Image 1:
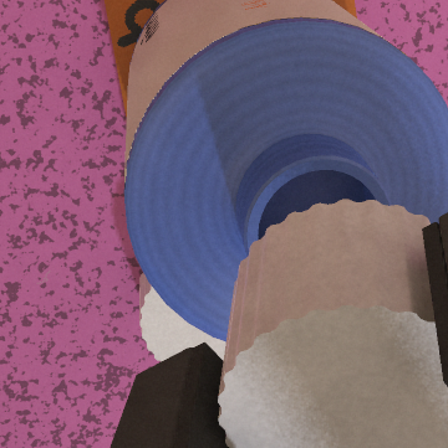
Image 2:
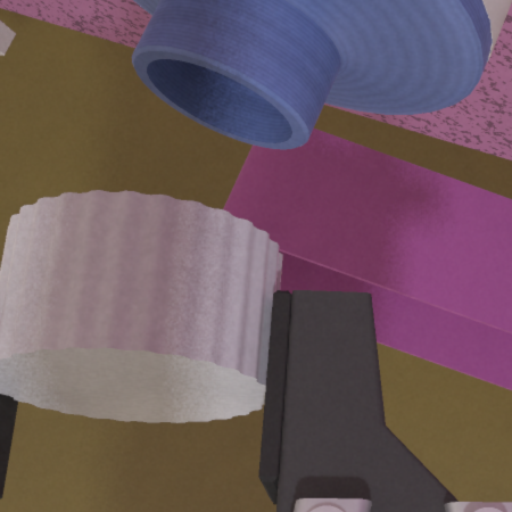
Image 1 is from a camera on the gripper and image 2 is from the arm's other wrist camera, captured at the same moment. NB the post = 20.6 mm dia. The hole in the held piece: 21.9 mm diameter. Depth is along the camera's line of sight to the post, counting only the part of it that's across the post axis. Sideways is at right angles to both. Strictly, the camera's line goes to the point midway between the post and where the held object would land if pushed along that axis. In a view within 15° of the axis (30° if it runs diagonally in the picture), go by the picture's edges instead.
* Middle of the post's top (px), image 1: (320, 230)
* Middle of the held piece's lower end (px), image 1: (354, 297)
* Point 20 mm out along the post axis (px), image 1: (356, 303)
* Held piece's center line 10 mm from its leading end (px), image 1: (356, 367)
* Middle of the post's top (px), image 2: (220, 103)
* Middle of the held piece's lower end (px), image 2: (150, 247)
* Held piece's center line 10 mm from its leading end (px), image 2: (139, 337)
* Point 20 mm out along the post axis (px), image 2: (144, 263)
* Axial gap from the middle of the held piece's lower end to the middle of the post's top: 18 mm
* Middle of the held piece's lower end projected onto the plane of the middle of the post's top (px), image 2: (220, 102)
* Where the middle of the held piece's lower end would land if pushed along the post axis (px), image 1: (321, 232)
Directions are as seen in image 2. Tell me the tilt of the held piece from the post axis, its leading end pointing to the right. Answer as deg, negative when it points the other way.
-16
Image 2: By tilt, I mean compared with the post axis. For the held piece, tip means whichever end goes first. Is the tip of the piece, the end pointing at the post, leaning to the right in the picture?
No
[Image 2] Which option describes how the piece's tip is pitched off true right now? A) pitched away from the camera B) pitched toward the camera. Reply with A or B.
A
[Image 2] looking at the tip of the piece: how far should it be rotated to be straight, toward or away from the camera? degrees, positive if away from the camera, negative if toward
-12°
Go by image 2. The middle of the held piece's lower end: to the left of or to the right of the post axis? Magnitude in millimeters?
0 mm
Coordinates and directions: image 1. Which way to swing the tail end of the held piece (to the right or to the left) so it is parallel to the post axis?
Right
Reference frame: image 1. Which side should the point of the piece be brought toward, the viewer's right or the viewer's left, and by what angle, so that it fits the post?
The viewer's left, 17°
